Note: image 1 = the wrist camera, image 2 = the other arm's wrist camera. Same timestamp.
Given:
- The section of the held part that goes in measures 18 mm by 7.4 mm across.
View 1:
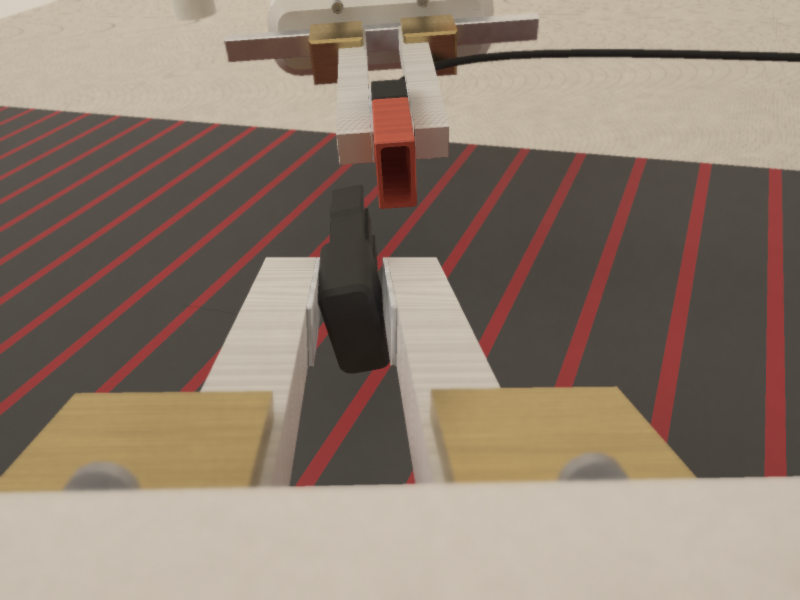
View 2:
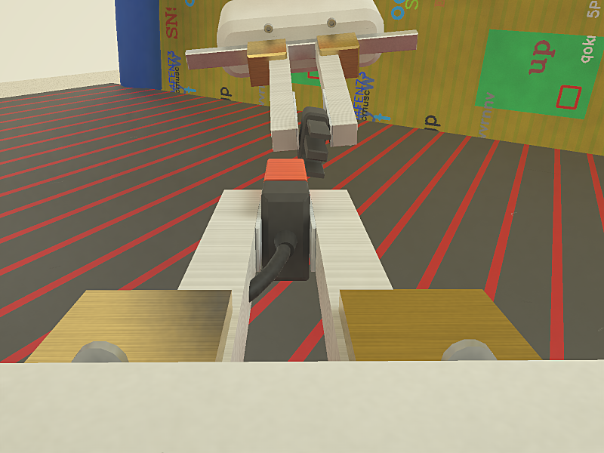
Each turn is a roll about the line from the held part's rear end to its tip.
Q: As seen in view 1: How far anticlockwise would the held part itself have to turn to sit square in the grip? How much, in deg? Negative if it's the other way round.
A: -13
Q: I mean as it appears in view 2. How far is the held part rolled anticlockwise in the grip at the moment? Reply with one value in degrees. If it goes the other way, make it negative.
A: -13
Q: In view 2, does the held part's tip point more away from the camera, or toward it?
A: toward
